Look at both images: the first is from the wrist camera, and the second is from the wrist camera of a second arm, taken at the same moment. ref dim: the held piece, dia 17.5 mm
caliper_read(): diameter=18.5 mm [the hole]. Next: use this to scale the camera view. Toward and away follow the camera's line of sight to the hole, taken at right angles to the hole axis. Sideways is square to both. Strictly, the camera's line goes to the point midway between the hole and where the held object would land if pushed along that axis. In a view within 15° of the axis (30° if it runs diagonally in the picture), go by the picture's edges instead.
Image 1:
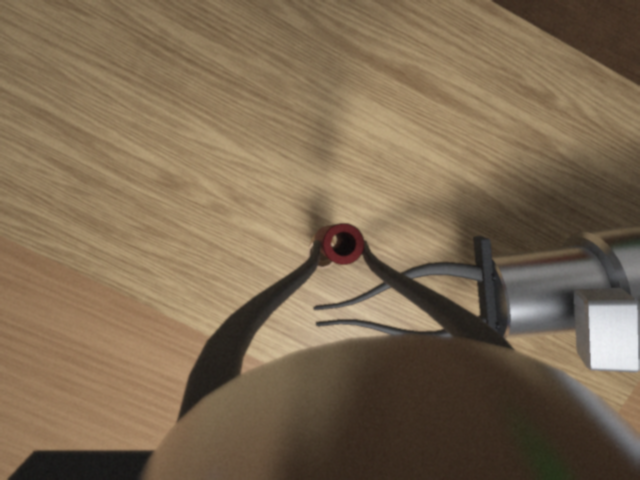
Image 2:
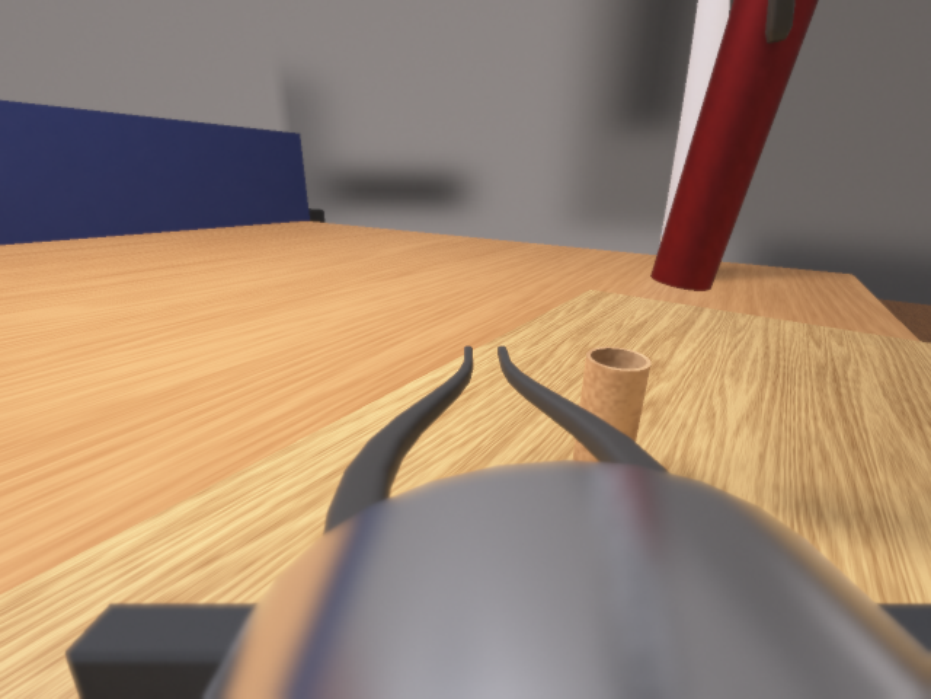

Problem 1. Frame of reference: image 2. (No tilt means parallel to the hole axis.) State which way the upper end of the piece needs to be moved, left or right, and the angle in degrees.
Left, 6 degrees
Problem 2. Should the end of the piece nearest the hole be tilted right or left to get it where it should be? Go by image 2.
right
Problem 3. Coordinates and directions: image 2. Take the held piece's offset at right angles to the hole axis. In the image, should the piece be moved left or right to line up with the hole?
Left
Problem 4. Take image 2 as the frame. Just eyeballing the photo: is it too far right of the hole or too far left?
It's too far right.
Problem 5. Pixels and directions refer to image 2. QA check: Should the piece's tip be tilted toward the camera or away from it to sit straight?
The tip should be tilted 3° toward the camera.
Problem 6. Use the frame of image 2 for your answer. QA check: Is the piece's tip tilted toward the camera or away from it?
The tip is tilted 3° away from the camera.
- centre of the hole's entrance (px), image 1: [322, 254]
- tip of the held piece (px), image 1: [328, 239]
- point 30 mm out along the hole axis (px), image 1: [321, 261]
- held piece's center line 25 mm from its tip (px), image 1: [332, 240]
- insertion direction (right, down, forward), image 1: [0.00, -0.13, 0.99]
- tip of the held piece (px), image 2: [680, 281]
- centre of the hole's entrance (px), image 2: [618, 358]
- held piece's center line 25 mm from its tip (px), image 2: [708, 196]
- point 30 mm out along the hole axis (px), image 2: [632, 271]
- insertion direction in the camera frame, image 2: [-0.02, 0.93, 0.37]
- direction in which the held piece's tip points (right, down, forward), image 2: [-0.10, 0.89, 0.45]
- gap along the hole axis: 0.0284 m
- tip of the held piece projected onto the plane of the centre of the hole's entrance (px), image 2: [662, 365]
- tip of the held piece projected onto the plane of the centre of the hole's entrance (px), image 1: [327, 235]
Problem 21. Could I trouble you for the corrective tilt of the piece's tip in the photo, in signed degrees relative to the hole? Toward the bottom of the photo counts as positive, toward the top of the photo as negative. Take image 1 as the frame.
-5°
